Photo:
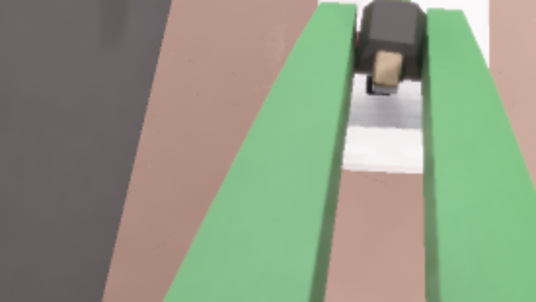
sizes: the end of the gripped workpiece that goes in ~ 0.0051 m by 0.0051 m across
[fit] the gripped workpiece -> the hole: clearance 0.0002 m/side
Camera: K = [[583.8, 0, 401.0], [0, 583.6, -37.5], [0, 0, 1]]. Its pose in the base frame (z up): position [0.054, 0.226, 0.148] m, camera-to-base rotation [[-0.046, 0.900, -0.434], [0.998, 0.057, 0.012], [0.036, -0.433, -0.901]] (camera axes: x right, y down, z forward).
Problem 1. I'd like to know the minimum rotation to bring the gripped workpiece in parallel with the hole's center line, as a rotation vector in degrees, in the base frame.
[1, -2, 0]

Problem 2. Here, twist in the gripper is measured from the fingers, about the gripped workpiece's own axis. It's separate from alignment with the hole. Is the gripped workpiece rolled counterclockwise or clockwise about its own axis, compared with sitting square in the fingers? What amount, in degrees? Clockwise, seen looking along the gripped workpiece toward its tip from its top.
4° clockwise

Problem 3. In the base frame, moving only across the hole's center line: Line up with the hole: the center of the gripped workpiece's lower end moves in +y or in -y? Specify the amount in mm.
2 mm -y

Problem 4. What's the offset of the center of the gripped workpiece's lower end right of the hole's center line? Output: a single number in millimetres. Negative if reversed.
2

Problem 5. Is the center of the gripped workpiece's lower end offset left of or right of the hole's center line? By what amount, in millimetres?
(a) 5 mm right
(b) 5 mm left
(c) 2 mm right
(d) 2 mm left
c

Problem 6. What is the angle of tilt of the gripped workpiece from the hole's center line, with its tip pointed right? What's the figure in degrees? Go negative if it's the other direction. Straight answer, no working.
-1

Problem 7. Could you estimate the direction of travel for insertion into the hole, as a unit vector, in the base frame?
[0.00, 0.00, -1.00]

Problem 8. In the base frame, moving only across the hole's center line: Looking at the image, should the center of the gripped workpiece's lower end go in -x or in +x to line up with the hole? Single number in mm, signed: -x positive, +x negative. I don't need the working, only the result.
1

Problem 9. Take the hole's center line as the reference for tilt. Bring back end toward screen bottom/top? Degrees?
Toward screen top, 2°

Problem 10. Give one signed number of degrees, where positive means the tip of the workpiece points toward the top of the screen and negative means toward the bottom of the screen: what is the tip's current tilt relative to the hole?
2

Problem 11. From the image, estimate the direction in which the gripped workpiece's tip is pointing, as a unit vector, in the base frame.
[-0.04, -0.01, -1.00]
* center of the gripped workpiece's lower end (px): x=386, y=81
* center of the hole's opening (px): x=379, y=82
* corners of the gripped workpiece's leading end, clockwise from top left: x=376, y=68, x=399, y=71, x=397, y=95, x=373, y=92
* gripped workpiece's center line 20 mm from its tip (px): x=389, y=58
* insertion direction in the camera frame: [-0.04, 0.43, 0.90]
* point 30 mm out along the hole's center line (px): x=379, y=38
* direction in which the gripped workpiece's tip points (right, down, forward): [-0.05, 0.39, 0.92]
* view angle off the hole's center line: 14°
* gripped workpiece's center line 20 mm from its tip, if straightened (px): x=388, y=54
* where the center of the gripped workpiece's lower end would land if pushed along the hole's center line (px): x=386, y=84
